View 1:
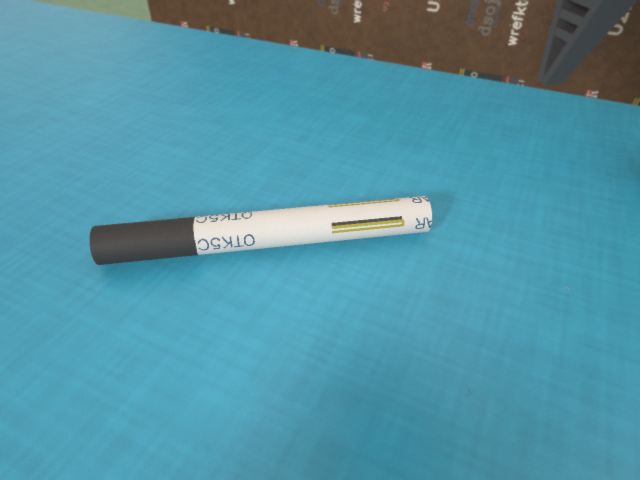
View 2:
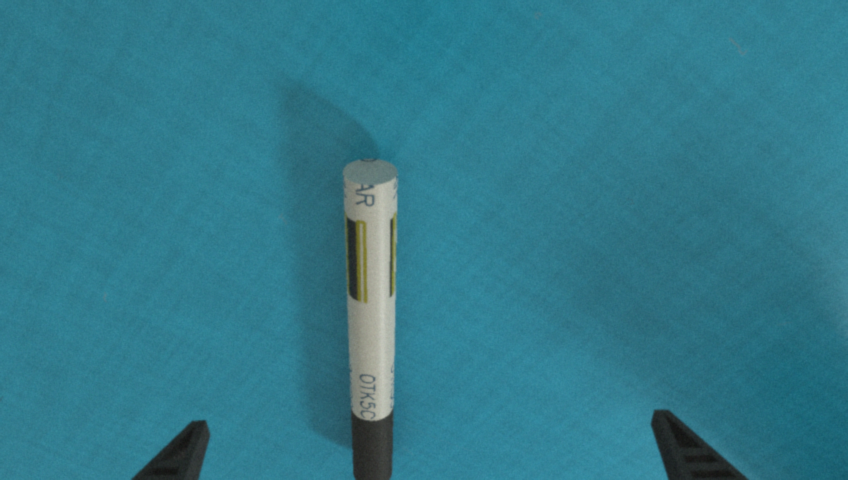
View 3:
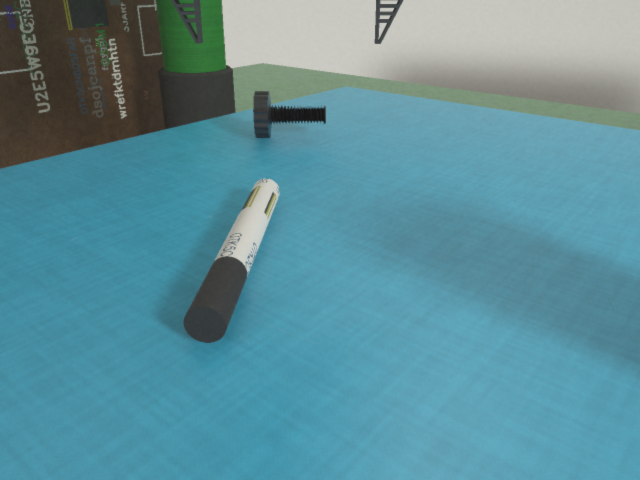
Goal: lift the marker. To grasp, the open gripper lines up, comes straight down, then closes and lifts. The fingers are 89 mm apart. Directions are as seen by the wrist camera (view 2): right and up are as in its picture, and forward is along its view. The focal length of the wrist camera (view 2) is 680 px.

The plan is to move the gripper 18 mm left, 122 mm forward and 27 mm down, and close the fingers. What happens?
It's held firmly, and lifts cleanly.

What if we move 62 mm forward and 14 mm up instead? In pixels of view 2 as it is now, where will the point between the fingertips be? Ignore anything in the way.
(428, 316)
